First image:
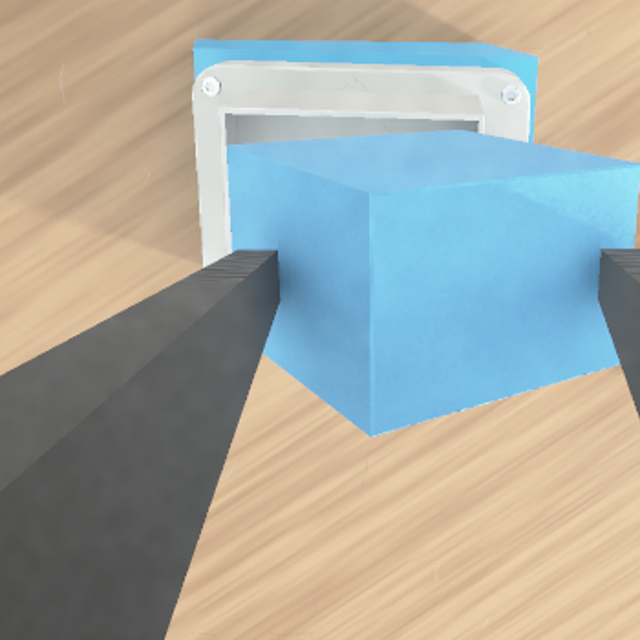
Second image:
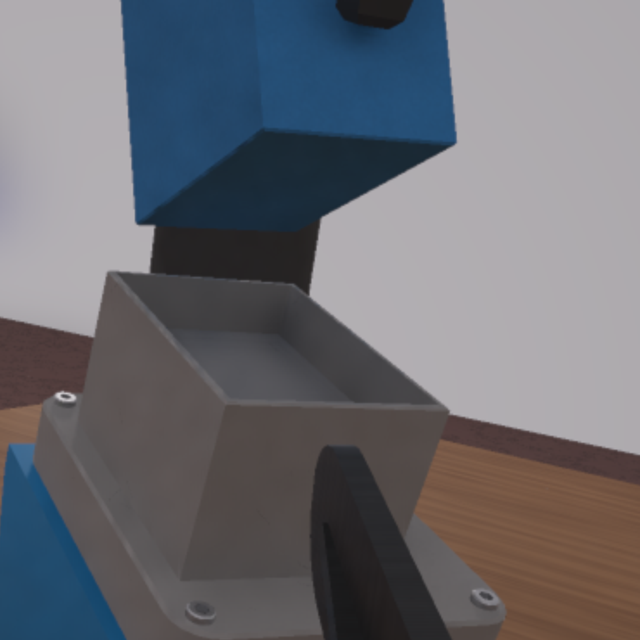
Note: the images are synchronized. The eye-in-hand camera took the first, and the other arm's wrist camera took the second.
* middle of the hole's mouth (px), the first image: (352, 205)
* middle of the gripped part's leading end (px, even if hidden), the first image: (353, 225)
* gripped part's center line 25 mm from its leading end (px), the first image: (422, 253)
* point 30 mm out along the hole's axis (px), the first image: (337, 243)
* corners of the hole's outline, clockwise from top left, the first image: (224, 113), (478, 120), (471, 291), (233, 285)
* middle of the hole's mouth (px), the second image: (265, 333)
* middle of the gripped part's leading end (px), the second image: (282, 189)
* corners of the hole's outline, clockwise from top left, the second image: (115, 272), (291, 285), (440, 405), (230, 398)
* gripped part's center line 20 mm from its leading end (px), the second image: (273, 80)
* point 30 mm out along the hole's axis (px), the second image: (308, 176)
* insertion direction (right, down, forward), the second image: [-0.18, 0.88, 0.44]
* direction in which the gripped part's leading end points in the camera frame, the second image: [0.06, 0.99, -0.09]
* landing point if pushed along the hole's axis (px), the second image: (246, 327)
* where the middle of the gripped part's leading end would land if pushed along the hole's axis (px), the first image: (364, 194)
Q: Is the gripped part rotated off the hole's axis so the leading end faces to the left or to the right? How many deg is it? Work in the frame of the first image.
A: 34.6° left
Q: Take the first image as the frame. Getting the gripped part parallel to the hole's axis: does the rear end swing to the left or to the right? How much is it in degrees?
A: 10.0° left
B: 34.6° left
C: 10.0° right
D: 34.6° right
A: B
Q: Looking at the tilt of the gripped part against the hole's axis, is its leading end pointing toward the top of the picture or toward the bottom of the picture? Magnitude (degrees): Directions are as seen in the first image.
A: 1.4° down
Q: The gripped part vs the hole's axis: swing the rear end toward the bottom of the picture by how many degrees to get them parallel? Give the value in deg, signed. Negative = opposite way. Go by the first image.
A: 1.4
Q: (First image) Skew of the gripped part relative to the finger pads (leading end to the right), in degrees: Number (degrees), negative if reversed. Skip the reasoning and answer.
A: -34.6
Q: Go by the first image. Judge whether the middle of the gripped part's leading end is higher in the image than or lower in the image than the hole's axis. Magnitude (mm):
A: 2.7 mm higher
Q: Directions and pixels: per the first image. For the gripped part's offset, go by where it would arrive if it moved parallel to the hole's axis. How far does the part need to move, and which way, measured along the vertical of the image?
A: 2.7 mm toward the bottom
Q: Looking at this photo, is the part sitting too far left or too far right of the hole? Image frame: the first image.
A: It's sitting too far right.
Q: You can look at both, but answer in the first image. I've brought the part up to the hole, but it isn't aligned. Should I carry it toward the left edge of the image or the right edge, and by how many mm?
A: The left edge, 2.8 mm
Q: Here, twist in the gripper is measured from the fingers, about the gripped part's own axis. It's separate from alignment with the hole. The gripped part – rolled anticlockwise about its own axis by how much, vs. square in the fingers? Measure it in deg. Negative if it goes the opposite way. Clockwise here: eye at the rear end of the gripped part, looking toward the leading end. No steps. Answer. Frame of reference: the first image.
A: -1.5
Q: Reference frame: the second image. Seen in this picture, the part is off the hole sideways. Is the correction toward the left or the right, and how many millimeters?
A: Toward the right, 3.8 mm
